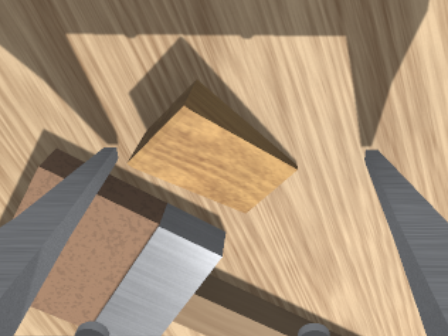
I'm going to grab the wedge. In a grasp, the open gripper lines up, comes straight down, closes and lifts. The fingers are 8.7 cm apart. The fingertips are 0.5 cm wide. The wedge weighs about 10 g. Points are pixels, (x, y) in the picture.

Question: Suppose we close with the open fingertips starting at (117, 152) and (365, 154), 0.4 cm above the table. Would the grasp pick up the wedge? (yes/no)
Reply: yes
